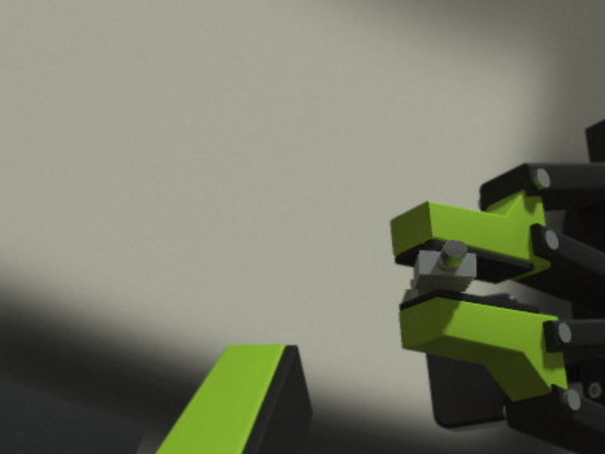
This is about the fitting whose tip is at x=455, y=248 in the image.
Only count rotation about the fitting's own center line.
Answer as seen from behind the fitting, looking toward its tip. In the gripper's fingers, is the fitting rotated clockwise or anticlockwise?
anticlockwise
